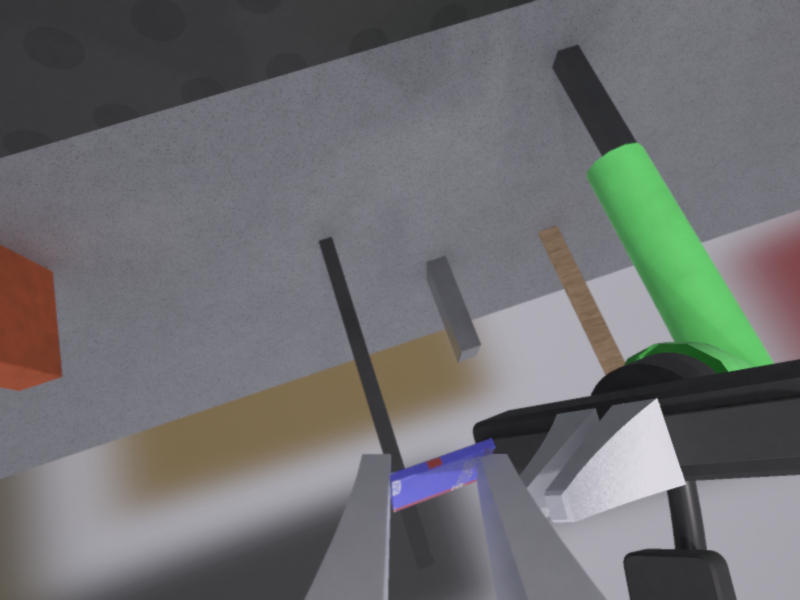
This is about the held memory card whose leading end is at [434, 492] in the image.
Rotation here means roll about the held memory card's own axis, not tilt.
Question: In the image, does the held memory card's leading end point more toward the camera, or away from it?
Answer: Away
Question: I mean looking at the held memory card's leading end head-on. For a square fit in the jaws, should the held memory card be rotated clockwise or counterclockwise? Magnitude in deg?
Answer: Counterclockwise, 19°
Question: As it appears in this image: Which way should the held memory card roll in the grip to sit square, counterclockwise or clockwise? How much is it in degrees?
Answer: Clockwise, 19°
